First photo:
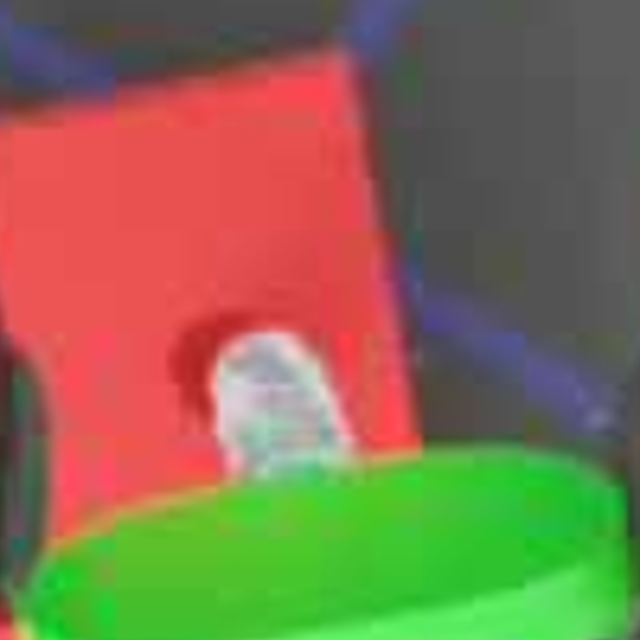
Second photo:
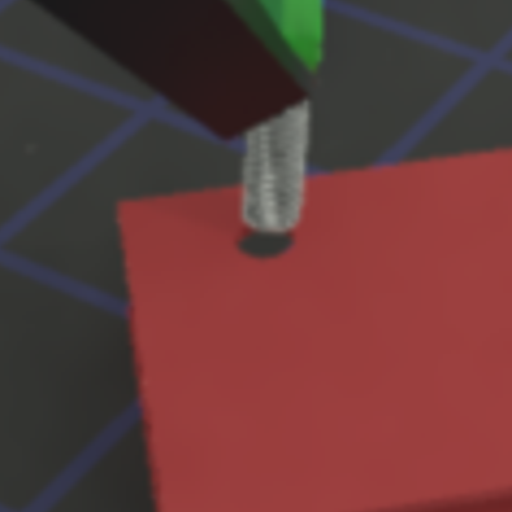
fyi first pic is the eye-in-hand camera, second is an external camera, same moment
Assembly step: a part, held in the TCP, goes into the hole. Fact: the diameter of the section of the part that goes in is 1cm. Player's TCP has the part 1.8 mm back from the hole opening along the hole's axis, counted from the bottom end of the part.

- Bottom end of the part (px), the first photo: (269, 383)
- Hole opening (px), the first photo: (226, 369)
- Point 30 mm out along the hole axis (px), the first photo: (206, 447)
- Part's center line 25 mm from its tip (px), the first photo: (294, 476)
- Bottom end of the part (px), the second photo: (271, 216)
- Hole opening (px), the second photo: (265, 239)
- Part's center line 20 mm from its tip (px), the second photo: (277, 116)
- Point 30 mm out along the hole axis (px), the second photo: (257, 98)
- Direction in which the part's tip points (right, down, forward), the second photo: [-0.12, 0.89, 0.43]
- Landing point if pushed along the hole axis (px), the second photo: (271, 225)
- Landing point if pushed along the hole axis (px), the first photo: (269, 379)
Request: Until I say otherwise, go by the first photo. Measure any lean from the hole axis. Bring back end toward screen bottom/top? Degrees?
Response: Toward screen top, 5°
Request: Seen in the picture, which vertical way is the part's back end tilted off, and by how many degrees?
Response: Down, 5°
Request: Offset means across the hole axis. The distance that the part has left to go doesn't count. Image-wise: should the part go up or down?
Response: Up
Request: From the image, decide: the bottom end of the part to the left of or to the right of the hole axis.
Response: Right
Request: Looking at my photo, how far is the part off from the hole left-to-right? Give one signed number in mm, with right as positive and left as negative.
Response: +3.9 mm
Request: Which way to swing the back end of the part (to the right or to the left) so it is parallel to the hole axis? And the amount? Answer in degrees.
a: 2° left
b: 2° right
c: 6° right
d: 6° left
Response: d
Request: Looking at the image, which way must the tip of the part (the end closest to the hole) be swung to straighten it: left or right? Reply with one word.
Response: right
